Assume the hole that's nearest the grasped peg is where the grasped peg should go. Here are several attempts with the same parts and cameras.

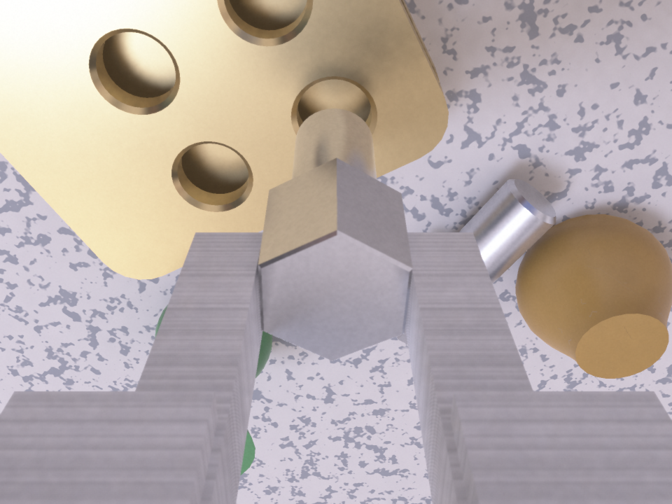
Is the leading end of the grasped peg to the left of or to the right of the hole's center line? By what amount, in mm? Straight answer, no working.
0.0 mm

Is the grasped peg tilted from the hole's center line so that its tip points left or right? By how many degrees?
0 degrees

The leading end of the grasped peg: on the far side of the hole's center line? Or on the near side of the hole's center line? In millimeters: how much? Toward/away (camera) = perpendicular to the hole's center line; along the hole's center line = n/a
0.0 mm

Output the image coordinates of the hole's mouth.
(334, 117)

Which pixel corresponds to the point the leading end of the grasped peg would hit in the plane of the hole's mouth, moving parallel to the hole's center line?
(334, 117)

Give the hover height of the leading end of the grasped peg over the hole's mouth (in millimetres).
11.9

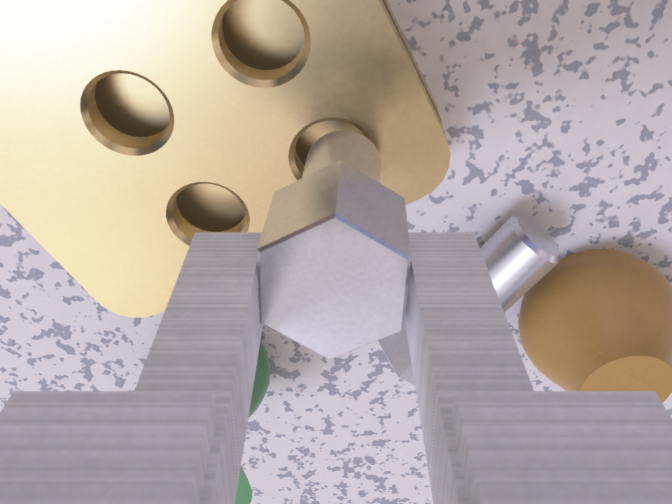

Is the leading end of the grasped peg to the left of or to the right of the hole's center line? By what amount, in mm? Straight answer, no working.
2.4 mm right

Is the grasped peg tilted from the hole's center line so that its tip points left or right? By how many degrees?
3 degrees right

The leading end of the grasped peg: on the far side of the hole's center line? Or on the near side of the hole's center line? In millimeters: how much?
0.2 mm to the far side

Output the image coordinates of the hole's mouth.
(332, 158)

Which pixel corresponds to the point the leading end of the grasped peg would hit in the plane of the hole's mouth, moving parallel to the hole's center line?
(343, 159)

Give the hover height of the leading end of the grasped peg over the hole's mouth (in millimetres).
2.6

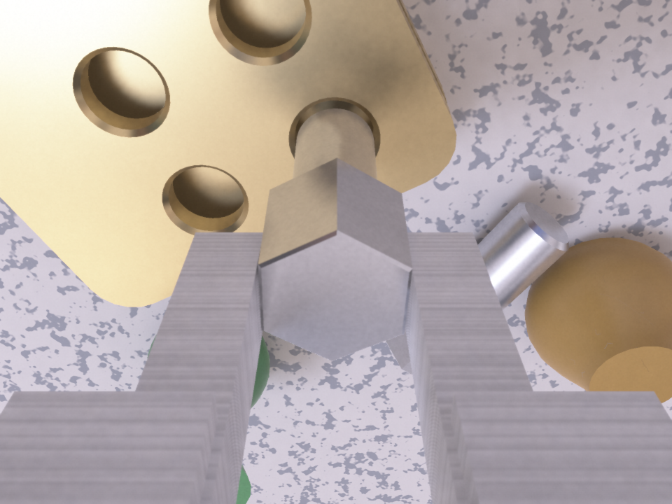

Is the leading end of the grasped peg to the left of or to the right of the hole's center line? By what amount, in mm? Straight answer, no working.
0.1 mm right

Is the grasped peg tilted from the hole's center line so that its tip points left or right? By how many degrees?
0 degrees

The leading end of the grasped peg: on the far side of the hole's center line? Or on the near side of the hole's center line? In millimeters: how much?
0.2 mm to the far side

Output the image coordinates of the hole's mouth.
(334, 140)

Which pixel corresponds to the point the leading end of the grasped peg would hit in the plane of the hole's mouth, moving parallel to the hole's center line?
(335, 141)

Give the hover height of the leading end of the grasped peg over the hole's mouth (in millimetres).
0.2

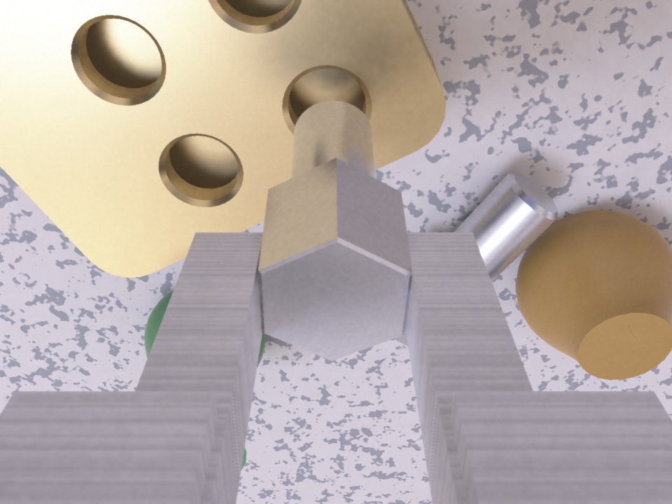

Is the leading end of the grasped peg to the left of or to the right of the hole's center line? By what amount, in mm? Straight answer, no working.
1.4 mm right

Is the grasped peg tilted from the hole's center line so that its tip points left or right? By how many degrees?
0 degrees

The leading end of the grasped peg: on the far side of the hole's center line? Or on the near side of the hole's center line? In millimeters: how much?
2.1 mm to the far side

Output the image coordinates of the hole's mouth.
(327, 108)

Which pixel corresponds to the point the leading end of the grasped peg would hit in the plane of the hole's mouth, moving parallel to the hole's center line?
(333, 117)

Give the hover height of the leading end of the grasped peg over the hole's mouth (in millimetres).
7.7

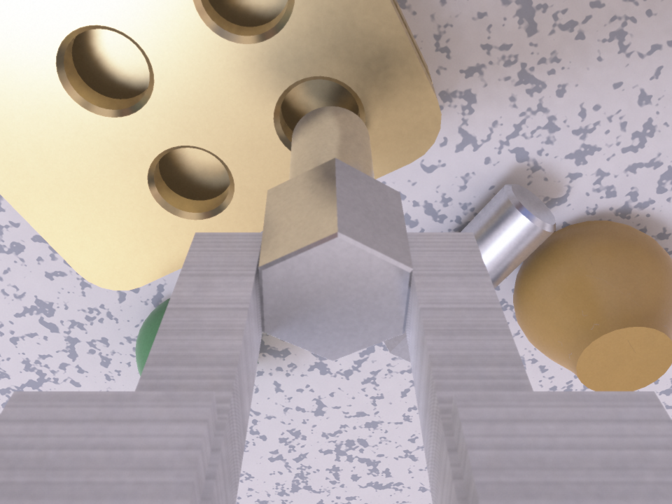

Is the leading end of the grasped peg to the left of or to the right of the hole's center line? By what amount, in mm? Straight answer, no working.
2.5 mm right

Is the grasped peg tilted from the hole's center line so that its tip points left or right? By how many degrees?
1 degree left

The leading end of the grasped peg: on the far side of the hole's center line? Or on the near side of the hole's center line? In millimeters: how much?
3.2 mm to the far side

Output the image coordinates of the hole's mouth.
(319, 120)

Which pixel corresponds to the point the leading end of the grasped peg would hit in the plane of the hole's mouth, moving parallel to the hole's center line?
(330, 133)

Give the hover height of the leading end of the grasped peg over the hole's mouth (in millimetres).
2.7

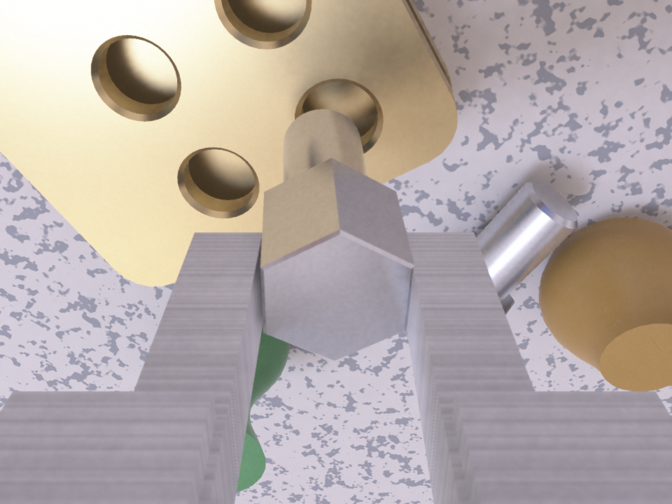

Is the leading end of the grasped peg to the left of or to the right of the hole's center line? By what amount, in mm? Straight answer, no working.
3.1 mm left

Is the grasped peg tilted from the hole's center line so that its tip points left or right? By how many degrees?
6 degrees left

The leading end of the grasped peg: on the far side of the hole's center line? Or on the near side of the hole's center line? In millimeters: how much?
1.9 mm to the far side

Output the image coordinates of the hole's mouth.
(338, 121)

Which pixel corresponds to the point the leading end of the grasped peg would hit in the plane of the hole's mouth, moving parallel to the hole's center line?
(324, 126)

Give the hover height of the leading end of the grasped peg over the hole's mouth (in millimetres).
7.6

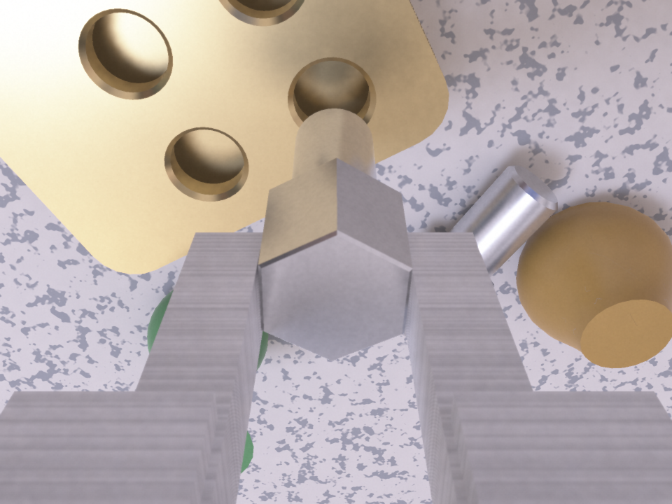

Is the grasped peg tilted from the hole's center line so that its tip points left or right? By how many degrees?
1 degree right

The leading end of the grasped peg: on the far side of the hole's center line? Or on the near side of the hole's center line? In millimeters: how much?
5.0 mm to the far side

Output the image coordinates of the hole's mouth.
(332, 100)

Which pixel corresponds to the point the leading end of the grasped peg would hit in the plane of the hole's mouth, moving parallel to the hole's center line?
(333, 121)

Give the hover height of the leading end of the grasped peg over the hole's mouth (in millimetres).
10.4

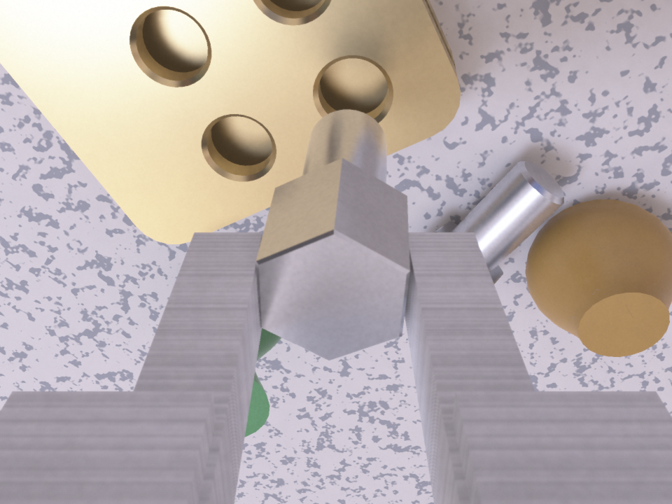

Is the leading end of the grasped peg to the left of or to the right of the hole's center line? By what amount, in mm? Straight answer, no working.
0.0 mm

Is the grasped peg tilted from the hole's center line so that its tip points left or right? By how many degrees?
0 degrees

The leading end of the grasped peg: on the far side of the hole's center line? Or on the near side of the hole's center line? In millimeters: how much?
0.0 mm

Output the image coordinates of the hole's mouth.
(352, 94)

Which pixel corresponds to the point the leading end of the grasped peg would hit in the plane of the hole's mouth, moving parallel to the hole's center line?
(353, 94)

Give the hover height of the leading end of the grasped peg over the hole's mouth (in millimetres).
25.6
